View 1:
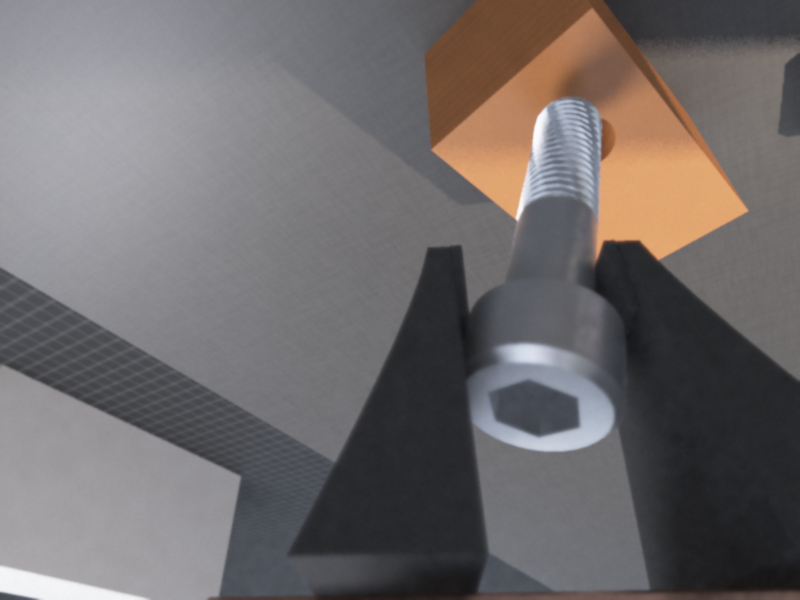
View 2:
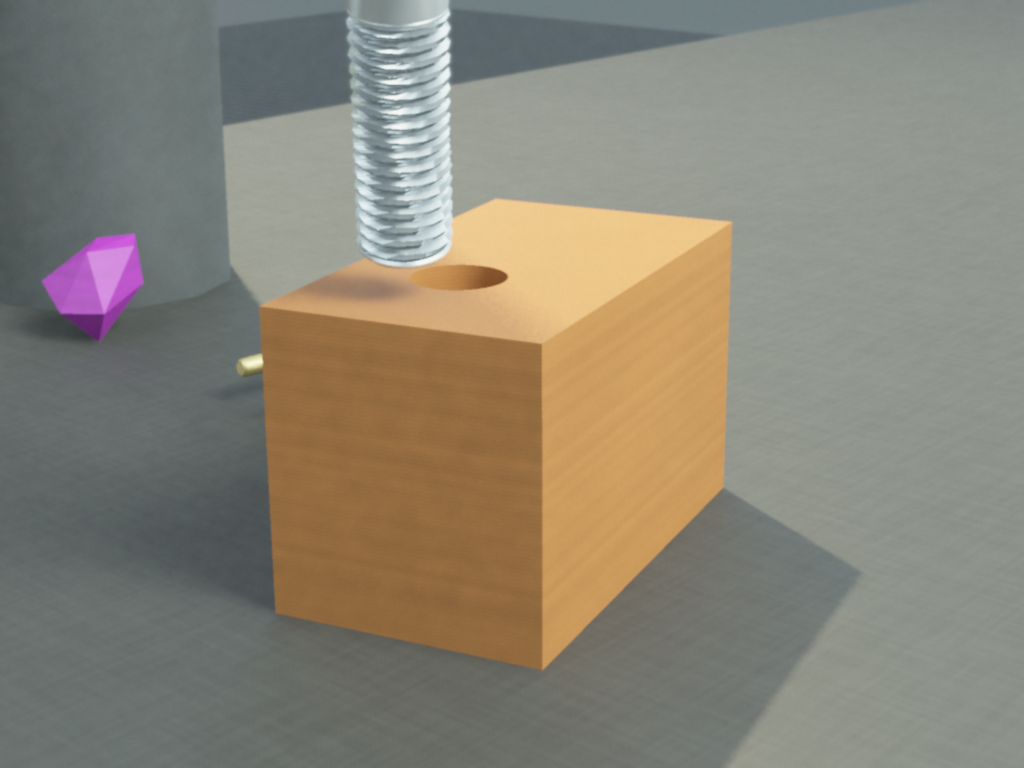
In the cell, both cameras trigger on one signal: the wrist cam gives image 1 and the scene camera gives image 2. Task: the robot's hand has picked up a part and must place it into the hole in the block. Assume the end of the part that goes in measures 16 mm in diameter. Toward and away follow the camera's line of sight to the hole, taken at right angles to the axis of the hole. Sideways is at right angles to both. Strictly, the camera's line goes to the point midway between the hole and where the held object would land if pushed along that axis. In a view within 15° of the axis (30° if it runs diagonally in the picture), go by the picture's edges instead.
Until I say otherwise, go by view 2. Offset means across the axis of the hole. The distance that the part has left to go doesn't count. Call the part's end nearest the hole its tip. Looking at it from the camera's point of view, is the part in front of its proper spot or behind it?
front
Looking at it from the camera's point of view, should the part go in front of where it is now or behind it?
behind
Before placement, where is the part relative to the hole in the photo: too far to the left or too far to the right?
It's too far to the left.
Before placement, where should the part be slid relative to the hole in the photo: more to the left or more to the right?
It should be slid more to the right.
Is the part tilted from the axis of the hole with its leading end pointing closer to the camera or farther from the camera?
Farther
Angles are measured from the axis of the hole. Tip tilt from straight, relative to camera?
16° away from the camera.
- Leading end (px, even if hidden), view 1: [568, 125]
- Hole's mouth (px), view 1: [583, 144]
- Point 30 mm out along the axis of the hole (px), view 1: [610, 217]
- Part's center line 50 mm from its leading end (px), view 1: [553, 251]
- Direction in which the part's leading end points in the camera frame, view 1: [0.27, -0.69, 0.67]
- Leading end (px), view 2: [405, 246]
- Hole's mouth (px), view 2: [458, 277]
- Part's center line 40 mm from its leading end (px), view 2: [398, 20]
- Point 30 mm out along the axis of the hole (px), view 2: [455, 104]
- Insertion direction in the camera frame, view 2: [0.01, 0.95, 0.31]
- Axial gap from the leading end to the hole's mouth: 8.4 mm
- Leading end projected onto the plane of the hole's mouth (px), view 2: [406, 295]
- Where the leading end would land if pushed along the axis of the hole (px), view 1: [562, 107]
